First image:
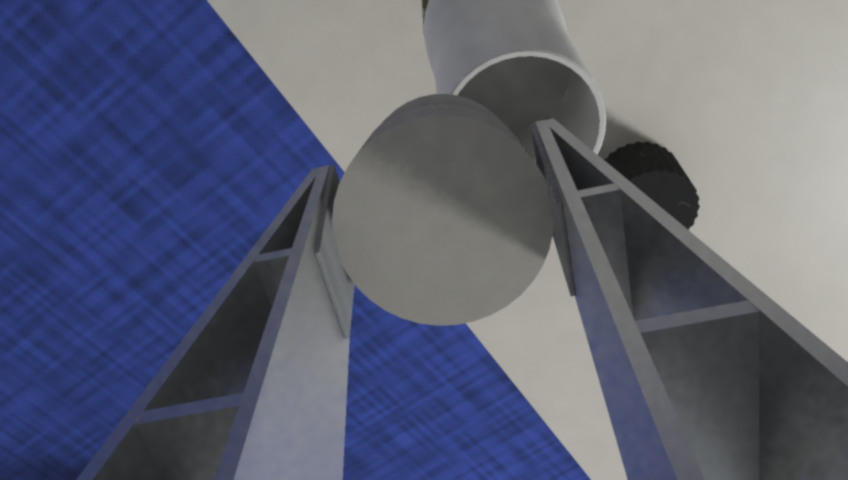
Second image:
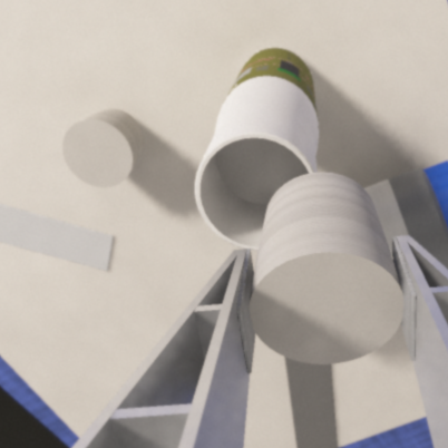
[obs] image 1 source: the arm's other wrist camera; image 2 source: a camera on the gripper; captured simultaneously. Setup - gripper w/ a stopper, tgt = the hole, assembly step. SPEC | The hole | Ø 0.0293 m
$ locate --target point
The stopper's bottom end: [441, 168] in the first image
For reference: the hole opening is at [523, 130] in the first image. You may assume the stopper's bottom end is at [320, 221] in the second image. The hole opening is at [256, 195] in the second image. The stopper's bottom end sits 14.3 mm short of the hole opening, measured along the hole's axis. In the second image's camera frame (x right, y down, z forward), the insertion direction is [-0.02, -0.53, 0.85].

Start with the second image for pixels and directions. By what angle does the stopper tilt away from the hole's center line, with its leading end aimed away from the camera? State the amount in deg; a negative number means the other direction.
-12.2

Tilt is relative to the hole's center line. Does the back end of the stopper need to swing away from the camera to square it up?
No

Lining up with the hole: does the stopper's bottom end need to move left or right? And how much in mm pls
left, 16.1 mm

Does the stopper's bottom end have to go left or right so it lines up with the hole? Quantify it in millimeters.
left, 16.1 mm

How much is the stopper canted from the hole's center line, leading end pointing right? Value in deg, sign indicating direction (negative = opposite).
-1.2

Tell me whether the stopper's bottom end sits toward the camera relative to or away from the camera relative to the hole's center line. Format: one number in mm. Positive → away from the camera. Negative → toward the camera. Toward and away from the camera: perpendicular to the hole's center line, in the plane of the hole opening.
0.3
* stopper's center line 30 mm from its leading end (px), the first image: [442, 222]
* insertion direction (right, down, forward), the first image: [-0.02, -0.52, 0.85]
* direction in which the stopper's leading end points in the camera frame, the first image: [0.02, -0.34, 0.94]
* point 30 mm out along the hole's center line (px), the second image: [248, 244]
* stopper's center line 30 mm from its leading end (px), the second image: [326, 308]
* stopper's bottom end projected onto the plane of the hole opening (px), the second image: [319, 199]
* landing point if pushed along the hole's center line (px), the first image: [439, 135]
